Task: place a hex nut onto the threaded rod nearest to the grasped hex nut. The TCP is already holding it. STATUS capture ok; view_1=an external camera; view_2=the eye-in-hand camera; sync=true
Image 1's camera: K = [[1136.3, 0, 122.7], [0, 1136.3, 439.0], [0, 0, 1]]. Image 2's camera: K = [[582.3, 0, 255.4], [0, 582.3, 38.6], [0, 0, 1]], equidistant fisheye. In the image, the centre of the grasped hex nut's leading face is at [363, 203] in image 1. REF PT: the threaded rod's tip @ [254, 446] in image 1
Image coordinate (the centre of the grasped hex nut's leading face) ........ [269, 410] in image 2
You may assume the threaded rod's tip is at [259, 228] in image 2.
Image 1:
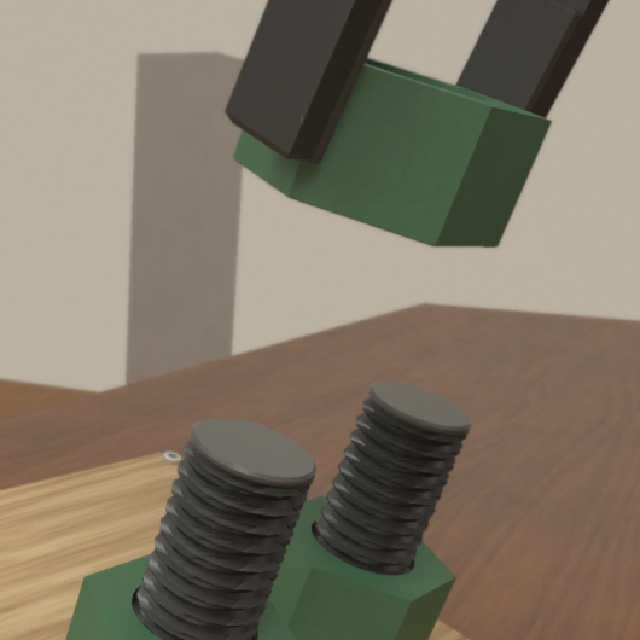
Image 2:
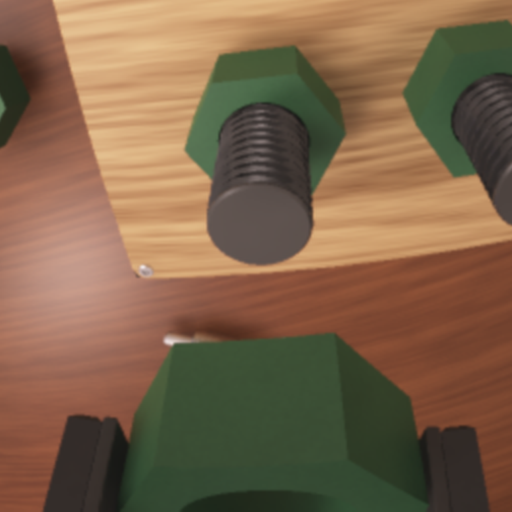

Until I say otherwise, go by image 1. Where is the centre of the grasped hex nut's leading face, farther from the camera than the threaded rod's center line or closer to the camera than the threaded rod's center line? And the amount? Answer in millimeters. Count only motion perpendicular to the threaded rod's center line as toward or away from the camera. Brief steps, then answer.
Image 1: leading end at [363, 203], threaded rod at [254, 446]
Image 2: leading end at [269, 410], threaded rod at [259, 228]
Let g be the gap along the axis, d the offset away from image 1's camera, and s the offset to the right in image 1
s ≈ 3.5 mm
In image 1 it looks 42.4 mm out along the axis: 0.93 g + 0.37 d = 42.4
In image 2 it looks 3.3 mm across the axis (right is positive): 0.78 d + 0.63 s = 3.3
Solving: g = 45.0 mm, d = 1.4 mm
Answer: Farther, 1.4 mm
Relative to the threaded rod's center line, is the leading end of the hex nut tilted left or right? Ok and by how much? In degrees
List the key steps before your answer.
Leading end at [363, 203]
20 mm back along its center line: [410, 78]
If it were straight, that would be at [408, 77]
The difference has a component of 2.0 px right
At about 6.59 px/mm, that's 2.0 / 6.59 = 0.3 mm
Its rear end leans asin(0.3 / 20) = 1° that way, so its leading end points left
Answer: Left, 1°
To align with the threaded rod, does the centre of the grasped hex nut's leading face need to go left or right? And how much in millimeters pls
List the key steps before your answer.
Leading end at [363, 203], threaded rod at [254, 446]
Gap along the axis ≈ 45.2 mm
Pushed straight on, it lands at [274, 450]
Its miss has a component of 20.2 px right
Scale that way ≈ 5.74 px/mm
Offset = 20.2 / 5.74 = 3.5 mm
Answer: Left, 3.5 mm
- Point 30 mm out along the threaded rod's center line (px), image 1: [310, 286]
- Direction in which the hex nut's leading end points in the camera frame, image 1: [-0.28, 0.88, 0.39]
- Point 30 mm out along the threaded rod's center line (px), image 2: [253, 333]
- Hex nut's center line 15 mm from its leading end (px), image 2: [269, 491]
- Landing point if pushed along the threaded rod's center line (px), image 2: [274, 236]
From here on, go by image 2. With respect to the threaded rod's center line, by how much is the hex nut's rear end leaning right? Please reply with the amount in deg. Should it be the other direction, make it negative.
1
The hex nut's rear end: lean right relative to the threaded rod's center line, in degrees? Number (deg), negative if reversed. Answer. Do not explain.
1
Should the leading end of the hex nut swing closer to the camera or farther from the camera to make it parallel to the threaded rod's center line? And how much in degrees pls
0°
